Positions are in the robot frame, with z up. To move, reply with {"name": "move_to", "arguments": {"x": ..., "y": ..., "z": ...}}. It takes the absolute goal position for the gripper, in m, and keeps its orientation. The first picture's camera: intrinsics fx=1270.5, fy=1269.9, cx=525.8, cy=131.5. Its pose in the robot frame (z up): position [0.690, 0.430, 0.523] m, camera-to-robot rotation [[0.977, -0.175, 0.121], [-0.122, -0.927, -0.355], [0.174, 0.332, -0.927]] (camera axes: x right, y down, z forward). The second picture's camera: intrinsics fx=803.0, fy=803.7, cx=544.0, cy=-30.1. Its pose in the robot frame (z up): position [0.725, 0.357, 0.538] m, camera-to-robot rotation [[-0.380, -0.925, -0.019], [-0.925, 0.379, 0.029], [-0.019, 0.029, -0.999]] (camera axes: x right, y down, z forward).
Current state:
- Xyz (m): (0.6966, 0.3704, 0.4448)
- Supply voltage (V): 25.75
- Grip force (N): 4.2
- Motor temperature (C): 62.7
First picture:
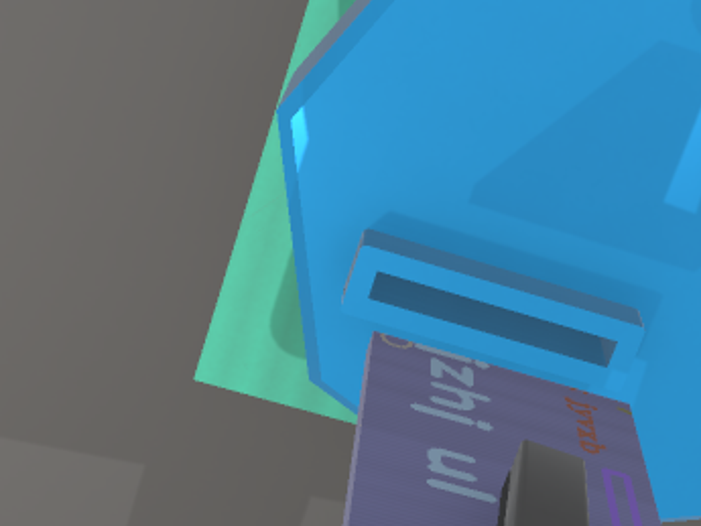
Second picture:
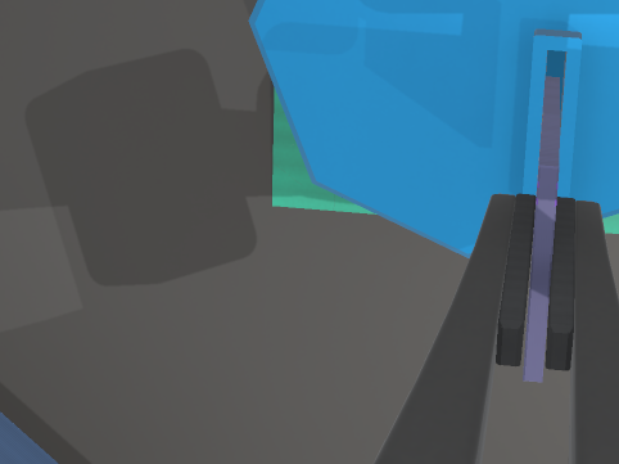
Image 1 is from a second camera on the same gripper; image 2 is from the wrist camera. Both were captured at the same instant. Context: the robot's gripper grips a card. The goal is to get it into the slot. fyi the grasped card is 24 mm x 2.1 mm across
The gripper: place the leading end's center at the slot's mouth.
{"name": "move_to", "arguments": {"x": 0.6979, "y": 0.3693, "z": 0.4325}}

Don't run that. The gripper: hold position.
{"name": "move_to", "arguments": {"x": 0.6966, "y": 0.3704, "z": 0.4448}}
